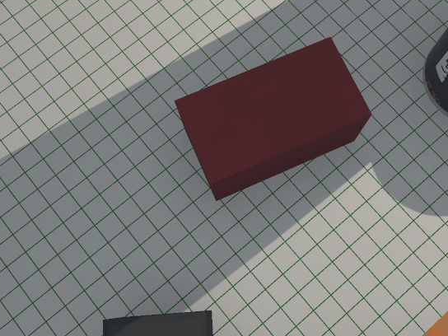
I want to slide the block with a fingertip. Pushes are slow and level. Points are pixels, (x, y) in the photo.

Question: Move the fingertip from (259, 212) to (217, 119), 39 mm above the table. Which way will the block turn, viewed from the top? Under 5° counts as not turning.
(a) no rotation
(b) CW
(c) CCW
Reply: b
